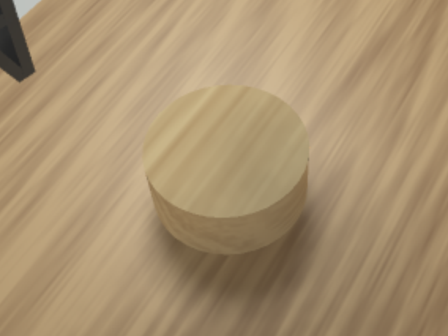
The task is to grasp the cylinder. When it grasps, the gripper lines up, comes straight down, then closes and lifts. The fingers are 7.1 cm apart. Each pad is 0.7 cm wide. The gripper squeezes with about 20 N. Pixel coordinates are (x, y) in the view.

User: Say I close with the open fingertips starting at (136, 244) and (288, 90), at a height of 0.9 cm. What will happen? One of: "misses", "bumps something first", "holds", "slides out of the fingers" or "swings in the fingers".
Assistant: holds
